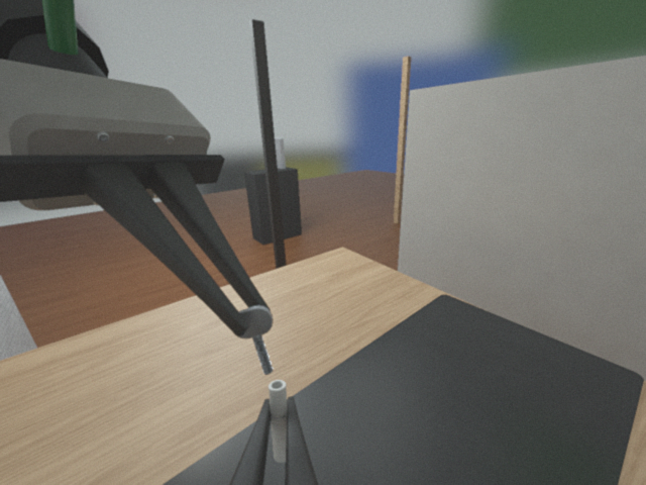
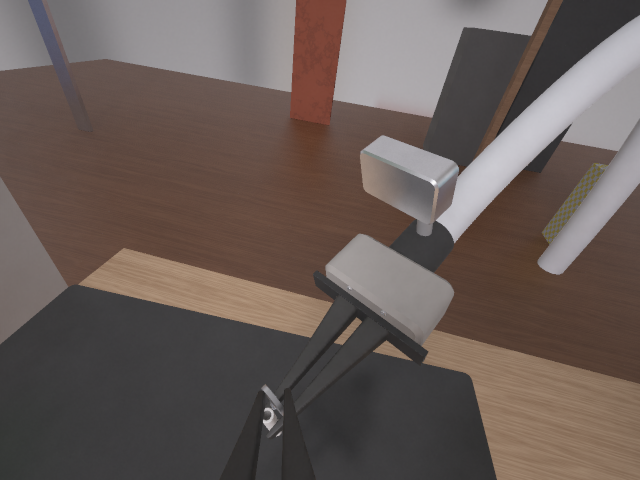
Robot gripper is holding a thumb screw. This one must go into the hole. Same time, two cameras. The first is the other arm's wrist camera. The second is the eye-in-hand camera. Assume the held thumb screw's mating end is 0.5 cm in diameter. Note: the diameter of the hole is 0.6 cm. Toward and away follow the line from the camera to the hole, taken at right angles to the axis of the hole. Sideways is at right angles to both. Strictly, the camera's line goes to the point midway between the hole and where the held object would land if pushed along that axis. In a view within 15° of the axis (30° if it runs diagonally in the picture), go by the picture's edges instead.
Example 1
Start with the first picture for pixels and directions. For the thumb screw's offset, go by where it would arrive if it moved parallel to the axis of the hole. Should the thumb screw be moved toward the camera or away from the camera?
away from the camera
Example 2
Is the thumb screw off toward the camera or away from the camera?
toward the camera
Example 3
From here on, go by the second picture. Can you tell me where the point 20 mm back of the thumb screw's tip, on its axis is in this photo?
(274,401)
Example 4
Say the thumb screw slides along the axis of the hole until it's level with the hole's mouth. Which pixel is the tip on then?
(277,410)
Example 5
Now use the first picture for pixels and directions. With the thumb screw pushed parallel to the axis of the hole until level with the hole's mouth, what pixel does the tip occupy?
(270,393)
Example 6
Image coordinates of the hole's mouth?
(277,384)
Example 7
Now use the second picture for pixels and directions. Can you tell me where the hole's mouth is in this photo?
(267,415)
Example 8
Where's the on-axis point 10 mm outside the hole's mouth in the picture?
(264,411)
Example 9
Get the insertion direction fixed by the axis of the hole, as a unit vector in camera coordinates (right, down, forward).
[0.05, 0.69, 0.72]
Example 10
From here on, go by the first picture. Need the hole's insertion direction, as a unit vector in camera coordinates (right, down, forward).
[0.04, 0.98, 0.17]
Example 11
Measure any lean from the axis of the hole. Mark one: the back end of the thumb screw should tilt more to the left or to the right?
right
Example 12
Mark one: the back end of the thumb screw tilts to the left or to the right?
left
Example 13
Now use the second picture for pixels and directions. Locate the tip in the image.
(274,405)
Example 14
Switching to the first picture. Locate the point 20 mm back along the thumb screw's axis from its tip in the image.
(256,336)
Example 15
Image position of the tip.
(268,371)
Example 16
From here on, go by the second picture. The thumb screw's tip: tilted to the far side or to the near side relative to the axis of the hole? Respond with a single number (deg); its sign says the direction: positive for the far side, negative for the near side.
13
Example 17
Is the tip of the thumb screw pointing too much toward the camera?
No
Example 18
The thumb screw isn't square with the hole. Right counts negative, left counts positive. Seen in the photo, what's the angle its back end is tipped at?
-2°
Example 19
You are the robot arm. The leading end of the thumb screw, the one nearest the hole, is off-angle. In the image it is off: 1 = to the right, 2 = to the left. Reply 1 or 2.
2
